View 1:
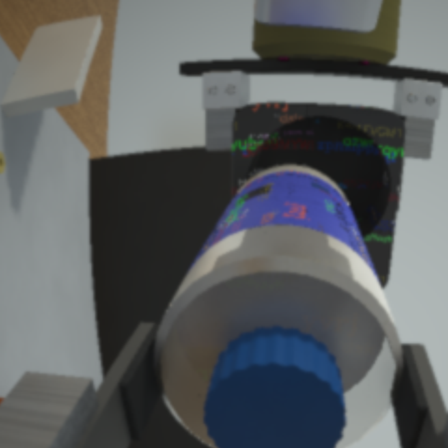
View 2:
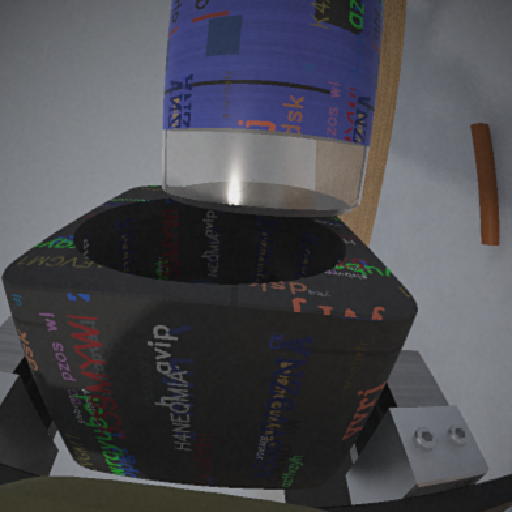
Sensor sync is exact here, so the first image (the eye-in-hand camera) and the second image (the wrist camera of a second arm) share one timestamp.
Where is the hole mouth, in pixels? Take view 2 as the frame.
(211, 223)
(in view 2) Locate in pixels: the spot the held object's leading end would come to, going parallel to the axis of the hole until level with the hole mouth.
(259, 212)
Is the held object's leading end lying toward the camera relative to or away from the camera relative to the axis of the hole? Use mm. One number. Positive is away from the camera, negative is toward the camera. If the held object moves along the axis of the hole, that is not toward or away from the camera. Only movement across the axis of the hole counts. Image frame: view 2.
15
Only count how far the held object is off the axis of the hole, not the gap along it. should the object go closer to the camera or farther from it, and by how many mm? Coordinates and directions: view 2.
closer to the camera, 15 mm
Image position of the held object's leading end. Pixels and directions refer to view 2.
(261, 194)
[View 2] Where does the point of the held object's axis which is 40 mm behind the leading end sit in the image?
(274, 45)
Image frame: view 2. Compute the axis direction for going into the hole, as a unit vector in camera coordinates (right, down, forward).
[-0.12, 0.84, 0.54]
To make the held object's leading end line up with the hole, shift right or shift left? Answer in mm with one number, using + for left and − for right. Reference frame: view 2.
11
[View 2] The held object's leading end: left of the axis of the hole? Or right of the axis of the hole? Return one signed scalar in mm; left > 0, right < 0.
-11
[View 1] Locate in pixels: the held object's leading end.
(289, 225)
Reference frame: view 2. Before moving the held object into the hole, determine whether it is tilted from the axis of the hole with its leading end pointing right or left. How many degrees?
Right, 3 degrees
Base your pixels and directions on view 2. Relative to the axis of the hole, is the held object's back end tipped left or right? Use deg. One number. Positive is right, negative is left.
-3
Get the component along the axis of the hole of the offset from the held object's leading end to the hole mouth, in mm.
5 mm
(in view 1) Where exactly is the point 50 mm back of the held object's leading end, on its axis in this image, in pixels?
(285, 270)
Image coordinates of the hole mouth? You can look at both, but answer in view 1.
(318, 186)
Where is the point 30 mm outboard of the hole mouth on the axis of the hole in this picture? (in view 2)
(224, 85)
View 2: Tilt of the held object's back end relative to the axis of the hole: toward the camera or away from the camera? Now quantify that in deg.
0 degrees
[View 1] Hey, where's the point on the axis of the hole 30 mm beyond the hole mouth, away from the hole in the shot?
(317, 203)
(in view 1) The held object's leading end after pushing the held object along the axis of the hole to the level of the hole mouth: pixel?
(290, 221)
